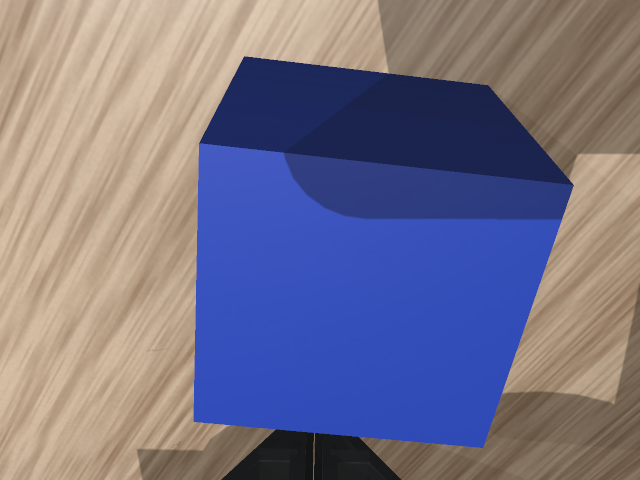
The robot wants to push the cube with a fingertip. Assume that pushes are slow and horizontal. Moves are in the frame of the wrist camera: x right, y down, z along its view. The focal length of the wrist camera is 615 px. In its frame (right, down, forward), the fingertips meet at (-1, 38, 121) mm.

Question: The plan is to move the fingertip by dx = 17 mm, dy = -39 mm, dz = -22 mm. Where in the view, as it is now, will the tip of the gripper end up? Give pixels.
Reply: (419, 232)

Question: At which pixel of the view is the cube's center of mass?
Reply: (354, 237)

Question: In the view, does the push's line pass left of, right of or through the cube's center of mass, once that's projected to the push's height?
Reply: Right of it

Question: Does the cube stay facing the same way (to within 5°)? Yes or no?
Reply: No

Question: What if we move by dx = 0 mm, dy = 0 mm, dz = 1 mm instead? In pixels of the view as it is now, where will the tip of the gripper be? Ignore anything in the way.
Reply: (314, 433)
